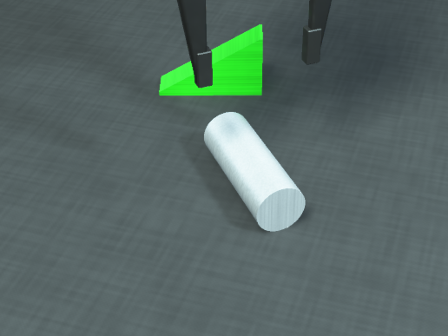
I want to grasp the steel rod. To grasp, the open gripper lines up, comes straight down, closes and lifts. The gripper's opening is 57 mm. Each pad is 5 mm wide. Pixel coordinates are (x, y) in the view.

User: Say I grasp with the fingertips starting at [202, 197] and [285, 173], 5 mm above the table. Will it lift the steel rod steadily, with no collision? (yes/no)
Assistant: yes
